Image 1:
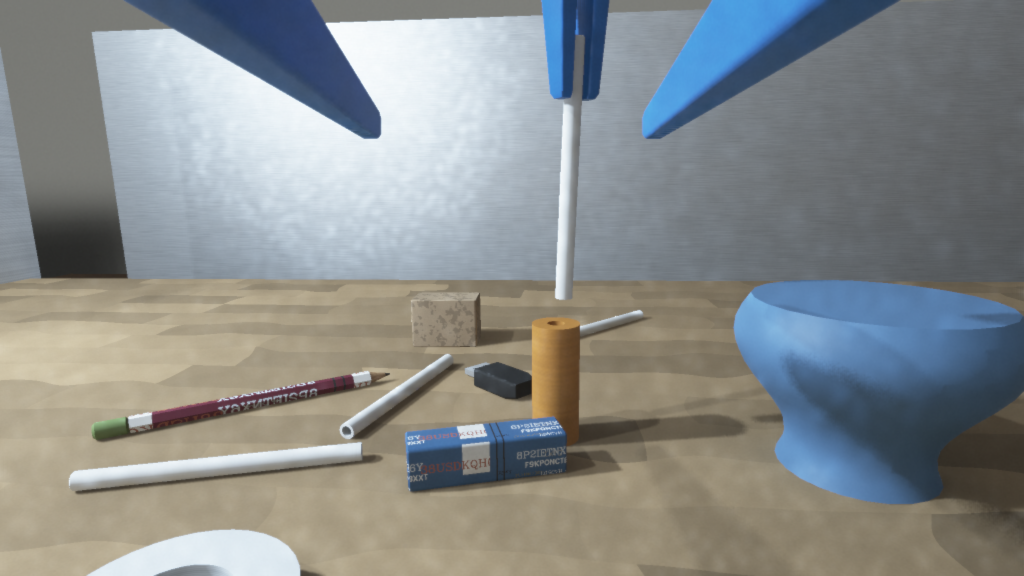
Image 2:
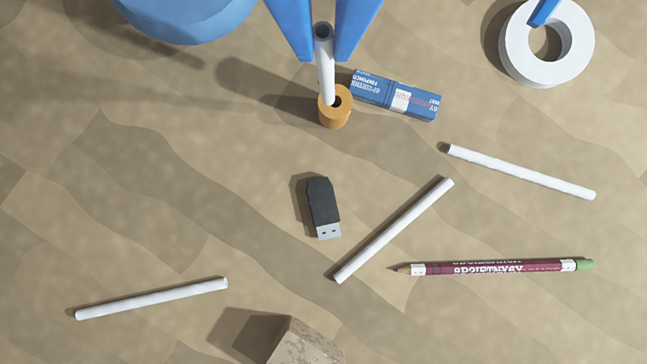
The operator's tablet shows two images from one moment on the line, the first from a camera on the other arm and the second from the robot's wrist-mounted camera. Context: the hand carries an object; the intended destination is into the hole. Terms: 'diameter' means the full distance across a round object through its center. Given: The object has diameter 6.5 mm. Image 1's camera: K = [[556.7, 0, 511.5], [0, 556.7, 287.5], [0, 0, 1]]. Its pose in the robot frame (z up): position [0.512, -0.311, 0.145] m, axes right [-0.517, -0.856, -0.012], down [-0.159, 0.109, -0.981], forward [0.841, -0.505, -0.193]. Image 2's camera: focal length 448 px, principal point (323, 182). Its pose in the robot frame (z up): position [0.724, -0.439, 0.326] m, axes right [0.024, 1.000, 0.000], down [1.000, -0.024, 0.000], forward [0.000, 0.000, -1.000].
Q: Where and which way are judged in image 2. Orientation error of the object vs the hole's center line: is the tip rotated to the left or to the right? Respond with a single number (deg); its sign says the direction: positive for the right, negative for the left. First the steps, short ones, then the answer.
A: Tip at (328, 99)
50 mm back along its center line: (325, 72)
If it were straight, that would be at (329, 75)
The difference has a component of 3.5 px to the left
At about 2.54 px/mm, that's 3.5 / 2.54 = 1.4 mm
Its top leans asin(1.4 / 50) = 2° that way, so its tip points to the right
So: 2
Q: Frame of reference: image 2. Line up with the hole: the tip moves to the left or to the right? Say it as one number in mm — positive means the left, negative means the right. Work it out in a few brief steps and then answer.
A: Tip at (328, 99), hole at (335, 101)
Gap along the axis ≈ 9.4 mm
Pushed straight in, it lands at (327, 102)
Its miss has a component of 7.5 px to the left
Scale that way ≈ 1.9 px/mm
Offset = 7.5 / 1.9 = 3.9 mm
So: -3.9
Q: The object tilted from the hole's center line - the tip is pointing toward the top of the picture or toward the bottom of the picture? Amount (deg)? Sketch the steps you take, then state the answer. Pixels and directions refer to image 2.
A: Tip at (328, 99)
50 mm back along its center line: (325, 72)
If it were straight, that would be at (329, 75)
The difference has a component of 3.5 px toward the top of the picture
At about 2.54 px/mm, that's 3.5 / 2.54 = 1.4 mm
Its top leans asin(1.4 / 50) = 2° that way, so its tip points toward the bottom of the picture
So: Down, 2°
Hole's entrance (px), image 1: (555, 323)
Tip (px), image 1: (563, 297)
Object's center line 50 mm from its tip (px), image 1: (569, 165)
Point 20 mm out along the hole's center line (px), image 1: (556, 271)
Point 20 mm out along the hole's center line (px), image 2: (336, 94)
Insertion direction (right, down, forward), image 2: [0.00, 0.00, 1.00]
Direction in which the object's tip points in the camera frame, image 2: [0.03, 0.03, 1.00]
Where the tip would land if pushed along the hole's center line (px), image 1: (563, 321)
